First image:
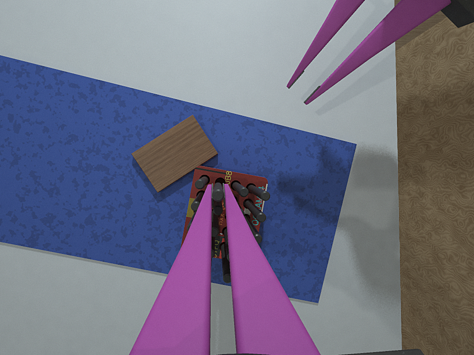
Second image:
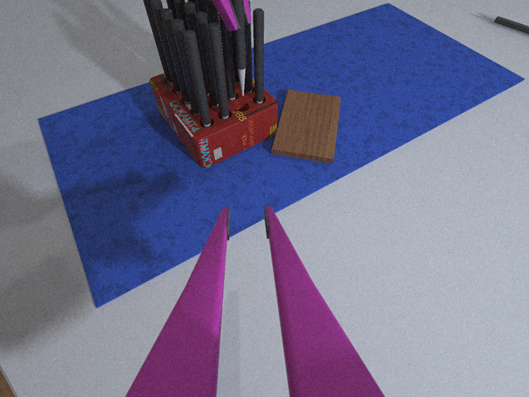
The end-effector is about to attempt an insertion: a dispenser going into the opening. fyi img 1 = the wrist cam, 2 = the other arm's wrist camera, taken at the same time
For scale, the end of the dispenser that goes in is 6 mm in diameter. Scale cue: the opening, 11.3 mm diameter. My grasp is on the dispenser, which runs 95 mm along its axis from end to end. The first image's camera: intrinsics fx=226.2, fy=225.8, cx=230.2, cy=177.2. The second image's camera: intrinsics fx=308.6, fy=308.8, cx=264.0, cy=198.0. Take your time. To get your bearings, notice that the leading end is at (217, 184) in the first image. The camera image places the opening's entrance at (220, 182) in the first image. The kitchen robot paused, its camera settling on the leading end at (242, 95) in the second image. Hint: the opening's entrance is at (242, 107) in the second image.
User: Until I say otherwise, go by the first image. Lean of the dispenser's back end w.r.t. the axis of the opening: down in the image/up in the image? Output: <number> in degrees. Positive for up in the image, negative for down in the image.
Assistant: 0
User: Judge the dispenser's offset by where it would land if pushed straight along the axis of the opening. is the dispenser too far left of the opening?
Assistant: yes
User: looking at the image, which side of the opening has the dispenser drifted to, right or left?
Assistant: left
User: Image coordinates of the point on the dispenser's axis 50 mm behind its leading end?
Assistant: (218, 189)
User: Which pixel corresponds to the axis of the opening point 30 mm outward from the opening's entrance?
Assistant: (220, 184)
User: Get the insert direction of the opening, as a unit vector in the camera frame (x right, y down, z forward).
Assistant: [-0.06, -0.04, 1.00]
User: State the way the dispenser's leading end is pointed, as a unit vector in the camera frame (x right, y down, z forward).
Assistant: [-0.06, -0.04, 1.00]
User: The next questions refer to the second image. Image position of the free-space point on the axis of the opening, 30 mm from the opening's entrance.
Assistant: (240, 74)
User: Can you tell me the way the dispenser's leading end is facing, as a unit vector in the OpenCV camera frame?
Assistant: [-0.01, 0.57, 0.82]
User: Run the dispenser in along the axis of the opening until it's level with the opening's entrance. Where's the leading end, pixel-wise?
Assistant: (243, 104)
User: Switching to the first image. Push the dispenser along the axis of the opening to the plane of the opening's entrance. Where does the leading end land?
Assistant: (217, 184)
